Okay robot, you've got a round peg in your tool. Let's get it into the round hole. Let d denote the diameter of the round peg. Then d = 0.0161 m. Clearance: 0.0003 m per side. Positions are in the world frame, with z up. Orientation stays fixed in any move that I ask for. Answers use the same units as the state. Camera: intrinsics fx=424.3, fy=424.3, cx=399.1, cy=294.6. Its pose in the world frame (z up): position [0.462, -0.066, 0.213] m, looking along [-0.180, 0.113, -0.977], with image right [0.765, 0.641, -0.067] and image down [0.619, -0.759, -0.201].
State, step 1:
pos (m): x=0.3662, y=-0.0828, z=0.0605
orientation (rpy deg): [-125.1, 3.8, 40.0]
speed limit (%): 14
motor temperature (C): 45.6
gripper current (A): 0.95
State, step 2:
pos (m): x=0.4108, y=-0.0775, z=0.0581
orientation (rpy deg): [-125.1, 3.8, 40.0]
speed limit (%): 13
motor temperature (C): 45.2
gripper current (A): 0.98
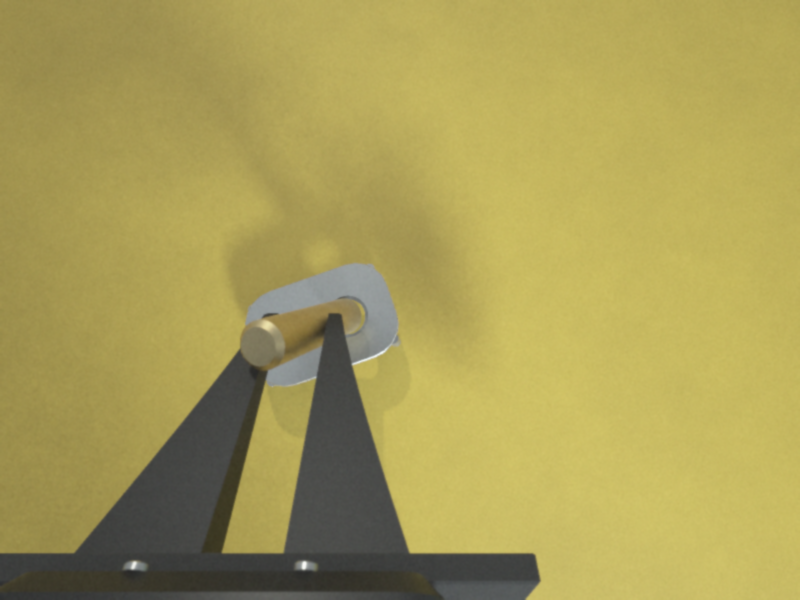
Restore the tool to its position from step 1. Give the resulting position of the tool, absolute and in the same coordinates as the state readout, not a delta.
x=0.3662, y=-0.0828, z=0.0605

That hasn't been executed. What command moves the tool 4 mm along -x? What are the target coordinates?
x=0.4068, y=-0.0775, z=0.0581

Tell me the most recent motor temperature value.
45.2 C
